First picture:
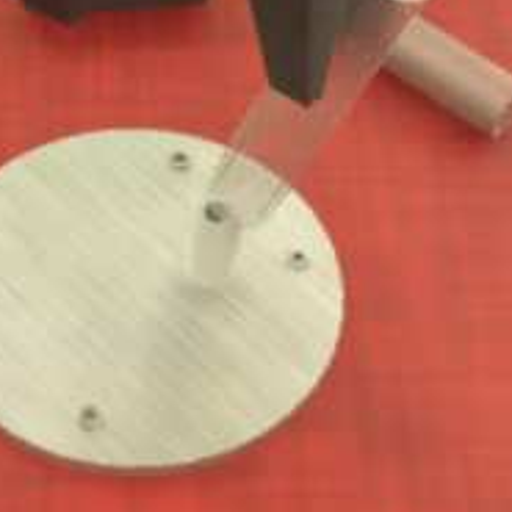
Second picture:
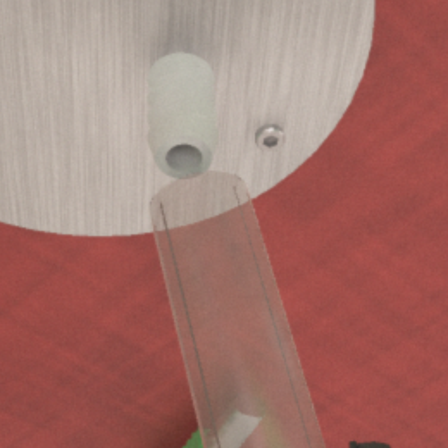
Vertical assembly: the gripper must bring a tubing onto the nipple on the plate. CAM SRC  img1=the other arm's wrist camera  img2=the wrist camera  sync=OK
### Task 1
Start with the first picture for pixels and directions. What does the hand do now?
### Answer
Swing the tubing's rear end 18 deg to the left, pivoting on its leading end. Move the tubing 3.3 mm to the left. Then push it straight on.
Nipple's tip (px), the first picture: (216, 212)
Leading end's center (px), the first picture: (237, 200)
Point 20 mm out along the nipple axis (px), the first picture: (225, 132)
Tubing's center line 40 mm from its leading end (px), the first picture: (344, 39)
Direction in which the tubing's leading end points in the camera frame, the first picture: [-0.38, 0.53, 0.76]
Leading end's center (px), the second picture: (198, 199)
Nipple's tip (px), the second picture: (184, 157)
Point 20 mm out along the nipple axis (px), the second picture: (188, 277)
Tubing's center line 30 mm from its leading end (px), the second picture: (259, 429)
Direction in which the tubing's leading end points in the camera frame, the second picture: [-0.27, -0.82, 0.51]
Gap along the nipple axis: 4.4 mm
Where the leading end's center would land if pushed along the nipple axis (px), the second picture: (196, 175)
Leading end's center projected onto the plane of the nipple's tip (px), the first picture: (235, 216)
